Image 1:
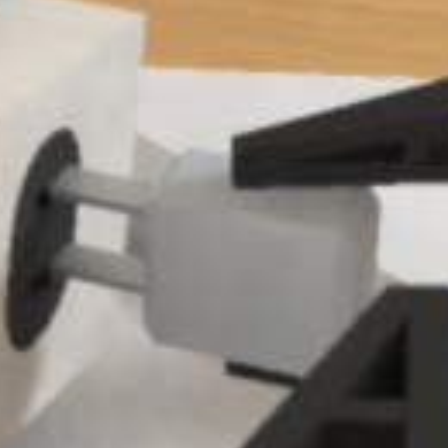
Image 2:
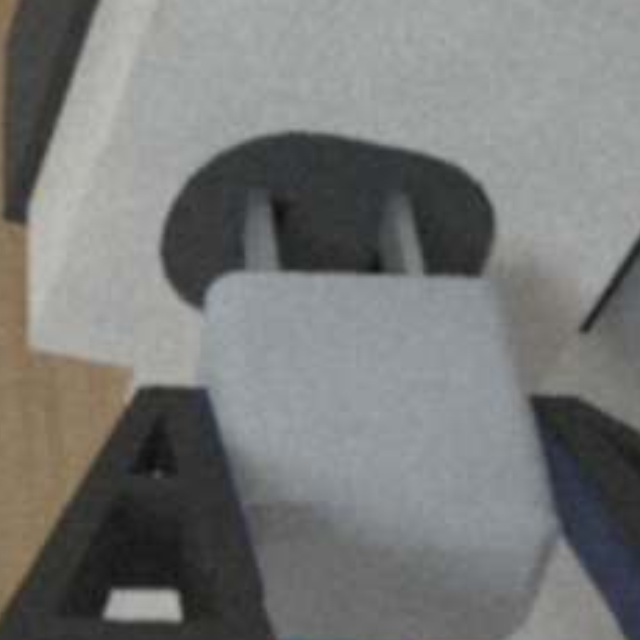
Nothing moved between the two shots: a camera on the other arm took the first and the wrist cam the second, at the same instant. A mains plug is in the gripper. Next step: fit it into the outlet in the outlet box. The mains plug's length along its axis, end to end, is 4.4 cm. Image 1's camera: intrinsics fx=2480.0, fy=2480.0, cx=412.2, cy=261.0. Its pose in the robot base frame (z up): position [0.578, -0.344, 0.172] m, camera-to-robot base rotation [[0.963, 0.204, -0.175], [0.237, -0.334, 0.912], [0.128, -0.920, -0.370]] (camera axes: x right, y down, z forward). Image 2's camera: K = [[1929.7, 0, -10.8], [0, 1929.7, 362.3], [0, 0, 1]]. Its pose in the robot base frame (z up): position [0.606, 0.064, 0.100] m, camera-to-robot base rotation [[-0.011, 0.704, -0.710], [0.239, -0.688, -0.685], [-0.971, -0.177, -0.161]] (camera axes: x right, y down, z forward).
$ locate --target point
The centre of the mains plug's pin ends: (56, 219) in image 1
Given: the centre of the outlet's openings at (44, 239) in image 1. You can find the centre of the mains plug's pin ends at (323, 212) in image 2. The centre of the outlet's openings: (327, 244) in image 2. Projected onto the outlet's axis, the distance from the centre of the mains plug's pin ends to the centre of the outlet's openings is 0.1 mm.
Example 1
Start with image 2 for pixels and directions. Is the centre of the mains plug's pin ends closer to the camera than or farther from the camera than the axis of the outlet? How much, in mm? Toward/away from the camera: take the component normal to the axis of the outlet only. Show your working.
Image 2: tip at (323, 212), outlet at (327, 244)
Image 1: tip at (56, 219), outlet at (44, 239)
Let g be the gap along the axis, d the offset away from image 2's camera, and s the offset to the right in image 2
s ≈ 0.1 mm
In image 2 it looks -2.9 mm out along the axis: 0.68 g + 0.74 d = -2.9
In image 1 it looks 1.0 mm out along the axis: 0.95 g - 0.2 d + 0.25 s = 1.0
Solving: g = 0.2 mm, d = -4.1 mm
So: closer, 4.1 mm

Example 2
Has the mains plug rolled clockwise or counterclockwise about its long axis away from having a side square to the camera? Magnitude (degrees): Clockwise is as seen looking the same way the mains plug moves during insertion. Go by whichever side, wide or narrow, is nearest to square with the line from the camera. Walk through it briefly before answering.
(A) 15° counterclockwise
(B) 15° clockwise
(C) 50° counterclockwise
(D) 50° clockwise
Across its tip, its midline runs from (246, 210) to (400, 214)
Square to the camera, that would run from (247, 226) to (400, 199)
So it's rolled about 15° clockwise
So: B

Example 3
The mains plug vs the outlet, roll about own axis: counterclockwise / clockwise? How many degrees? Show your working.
Across its tip, its midline runs from (246, 210) to (400, 214)
Matched to the outlet, that would run from (250, 198) to (395, 227)
So it's rolled about 12° counterclockwise
So: counterclockwise, 12°

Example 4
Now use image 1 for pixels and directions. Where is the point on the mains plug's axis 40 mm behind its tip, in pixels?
(332, 280)

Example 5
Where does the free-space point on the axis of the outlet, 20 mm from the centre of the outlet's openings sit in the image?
(181, 270)

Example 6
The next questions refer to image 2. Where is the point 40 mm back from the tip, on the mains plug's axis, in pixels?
(379, 549)

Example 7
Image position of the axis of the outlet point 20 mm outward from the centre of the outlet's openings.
(352, 398)

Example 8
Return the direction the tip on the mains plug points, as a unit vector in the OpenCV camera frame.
[0.01, -0.71, 0.70]

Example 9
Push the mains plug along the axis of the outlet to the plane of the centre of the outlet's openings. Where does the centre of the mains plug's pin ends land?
(323, 211)

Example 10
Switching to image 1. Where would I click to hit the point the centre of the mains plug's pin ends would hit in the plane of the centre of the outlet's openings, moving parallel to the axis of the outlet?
(55, 219)
